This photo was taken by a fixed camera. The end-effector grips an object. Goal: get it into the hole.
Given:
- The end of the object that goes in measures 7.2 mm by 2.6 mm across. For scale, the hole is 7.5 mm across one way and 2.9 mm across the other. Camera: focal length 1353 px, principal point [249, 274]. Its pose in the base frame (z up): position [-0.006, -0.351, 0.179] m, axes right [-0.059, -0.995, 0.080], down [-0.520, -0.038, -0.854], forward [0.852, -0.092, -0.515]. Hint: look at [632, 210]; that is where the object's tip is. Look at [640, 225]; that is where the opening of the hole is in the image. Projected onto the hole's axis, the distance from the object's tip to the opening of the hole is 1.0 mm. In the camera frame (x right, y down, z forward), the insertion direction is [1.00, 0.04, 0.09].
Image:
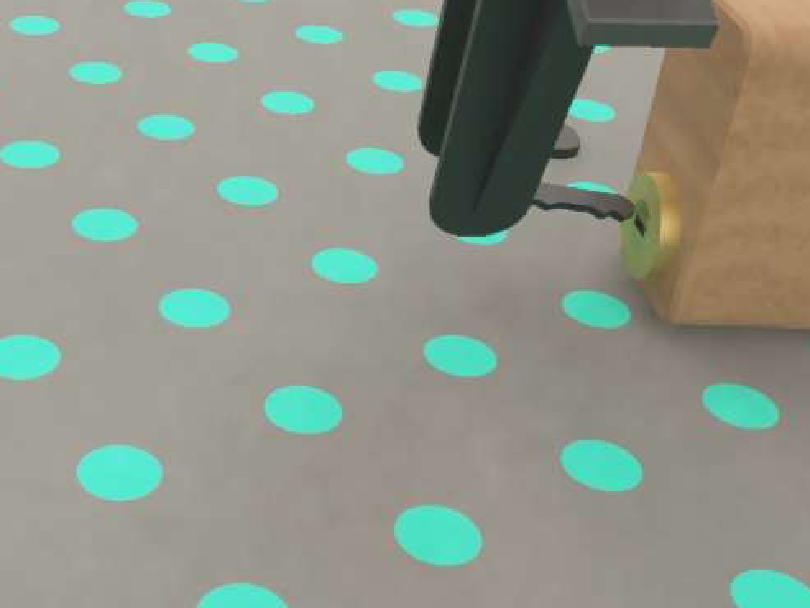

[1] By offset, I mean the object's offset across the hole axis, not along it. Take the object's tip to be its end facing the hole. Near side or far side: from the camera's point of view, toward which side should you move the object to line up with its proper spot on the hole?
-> Near side

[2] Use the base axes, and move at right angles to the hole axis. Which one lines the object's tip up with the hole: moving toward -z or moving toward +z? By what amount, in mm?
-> 2 mm -z

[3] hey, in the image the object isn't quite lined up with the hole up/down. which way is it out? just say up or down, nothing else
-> up

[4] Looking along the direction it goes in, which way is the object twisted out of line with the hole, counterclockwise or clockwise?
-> It's twisted 23° clockwise out of line.

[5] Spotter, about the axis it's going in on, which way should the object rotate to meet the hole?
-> Counterclockwise

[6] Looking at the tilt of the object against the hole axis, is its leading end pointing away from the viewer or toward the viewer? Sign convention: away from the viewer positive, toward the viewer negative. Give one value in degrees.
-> 1

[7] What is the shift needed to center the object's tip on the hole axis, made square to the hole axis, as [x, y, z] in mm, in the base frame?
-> [-4.2, 0.0, -1.9]

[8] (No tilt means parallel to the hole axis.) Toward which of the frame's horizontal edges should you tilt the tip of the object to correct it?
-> Toward the top edge

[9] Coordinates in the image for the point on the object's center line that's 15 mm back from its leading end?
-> [575, 201]

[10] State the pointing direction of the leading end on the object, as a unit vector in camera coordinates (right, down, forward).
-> [0.98, 0.14, 0.12]

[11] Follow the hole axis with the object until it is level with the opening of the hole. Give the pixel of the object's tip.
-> [636, 210]
